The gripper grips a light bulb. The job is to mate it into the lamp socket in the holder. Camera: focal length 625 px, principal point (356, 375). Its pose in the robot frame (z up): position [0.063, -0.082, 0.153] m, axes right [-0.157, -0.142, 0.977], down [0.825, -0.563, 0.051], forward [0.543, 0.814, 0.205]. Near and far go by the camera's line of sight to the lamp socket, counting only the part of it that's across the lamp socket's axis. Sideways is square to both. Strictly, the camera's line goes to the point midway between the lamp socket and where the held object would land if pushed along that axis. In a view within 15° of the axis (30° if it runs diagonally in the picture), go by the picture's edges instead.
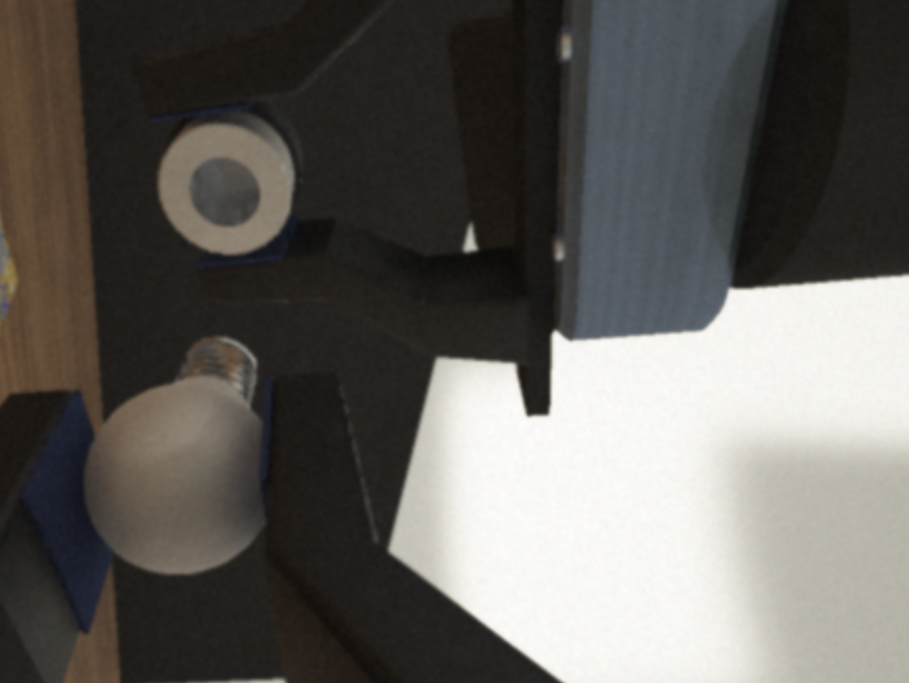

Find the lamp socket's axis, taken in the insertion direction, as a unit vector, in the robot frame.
[0.00, 0.99, 0.10]
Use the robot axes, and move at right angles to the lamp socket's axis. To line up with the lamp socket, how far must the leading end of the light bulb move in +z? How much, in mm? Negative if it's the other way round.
-4.5
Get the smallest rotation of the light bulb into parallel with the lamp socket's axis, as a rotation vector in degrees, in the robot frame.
[-3, 0, 0]
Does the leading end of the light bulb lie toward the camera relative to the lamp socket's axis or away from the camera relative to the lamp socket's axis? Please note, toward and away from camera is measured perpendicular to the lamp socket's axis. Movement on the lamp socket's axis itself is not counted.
away
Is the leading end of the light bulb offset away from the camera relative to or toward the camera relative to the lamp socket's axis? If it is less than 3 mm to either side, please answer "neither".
away
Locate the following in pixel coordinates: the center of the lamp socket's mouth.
(224, 193)
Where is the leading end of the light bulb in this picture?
(221, 366)
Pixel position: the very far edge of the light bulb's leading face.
(212, 392)
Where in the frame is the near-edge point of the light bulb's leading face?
(231, 338)
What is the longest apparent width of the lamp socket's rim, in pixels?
74 px
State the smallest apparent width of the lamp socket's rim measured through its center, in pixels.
66 px
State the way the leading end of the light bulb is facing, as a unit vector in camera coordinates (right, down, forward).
[0.00, -0.55, 0.83]
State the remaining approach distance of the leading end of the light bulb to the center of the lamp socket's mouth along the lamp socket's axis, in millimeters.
33.2 mm
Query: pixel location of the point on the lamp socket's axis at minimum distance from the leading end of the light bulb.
(195, 263)
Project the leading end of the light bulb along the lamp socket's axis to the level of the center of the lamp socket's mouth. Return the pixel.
(243, 279)
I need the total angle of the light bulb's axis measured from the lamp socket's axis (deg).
3 degrees
